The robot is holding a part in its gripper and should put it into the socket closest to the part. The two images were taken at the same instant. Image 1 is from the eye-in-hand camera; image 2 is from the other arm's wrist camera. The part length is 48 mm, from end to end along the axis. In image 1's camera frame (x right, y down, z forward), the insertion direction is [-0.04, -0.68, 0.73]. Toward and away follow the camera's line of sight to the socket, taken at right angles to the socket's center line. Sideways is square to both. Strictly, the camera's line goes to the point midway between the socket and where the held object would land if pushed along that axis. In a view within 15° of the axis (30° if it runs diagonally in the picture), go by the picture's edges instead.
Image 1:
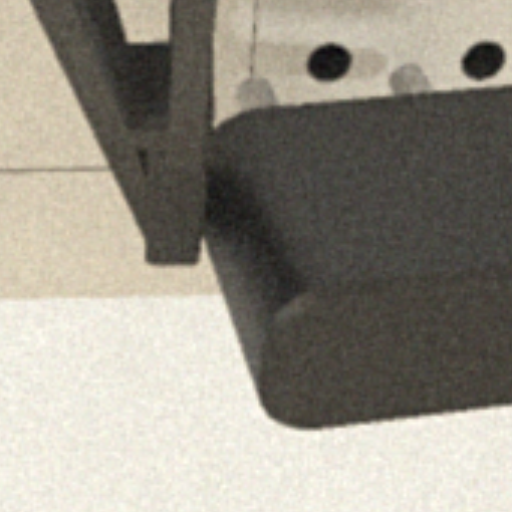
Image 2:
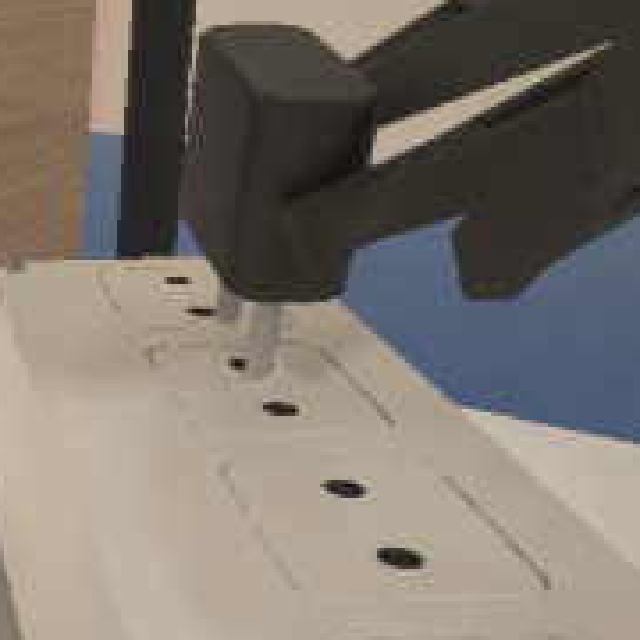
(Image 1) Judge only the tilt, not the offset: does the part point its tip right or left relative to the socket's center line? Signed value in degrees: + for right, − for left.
-7
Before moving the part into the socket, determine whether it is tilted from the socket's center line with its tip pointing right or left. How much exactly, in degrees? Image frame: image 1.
left, 7°
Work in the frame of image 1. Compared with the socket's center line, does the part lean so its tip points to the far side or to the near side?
near side
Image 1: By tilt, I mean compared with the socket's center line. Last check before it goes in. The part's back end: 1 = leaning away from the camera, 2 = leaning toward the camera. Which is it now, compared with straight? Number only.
1
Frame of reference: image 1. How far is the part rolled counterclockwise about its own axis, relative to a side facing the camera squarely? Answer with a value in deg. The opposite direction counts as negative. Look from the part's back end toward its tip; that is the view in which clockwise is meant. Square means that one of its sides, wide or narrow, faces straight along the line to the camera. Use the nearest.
-29
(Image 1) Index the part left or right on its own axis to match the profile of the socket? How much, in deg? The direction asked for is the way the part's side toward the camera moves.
0°
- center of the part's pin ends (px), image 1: (329, 83)
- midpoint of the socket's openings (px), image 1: (406, 62)
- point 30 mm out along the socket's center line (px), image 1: (458, 207)
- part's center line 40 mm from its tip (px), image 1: (441, 293)
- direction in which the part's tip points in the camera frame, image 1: [-0.18, -0.67, 0.72]
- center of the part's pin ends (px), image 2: (241, 344)
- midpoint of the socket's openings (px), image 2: (262, 386)
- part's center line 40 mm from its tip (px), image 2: (277, 113)
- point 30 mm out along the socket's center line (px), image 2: (282, 204)
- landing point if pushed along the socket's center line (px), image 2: (239, 363)
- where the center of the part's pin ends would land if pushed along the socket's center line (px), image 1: (325, 68)
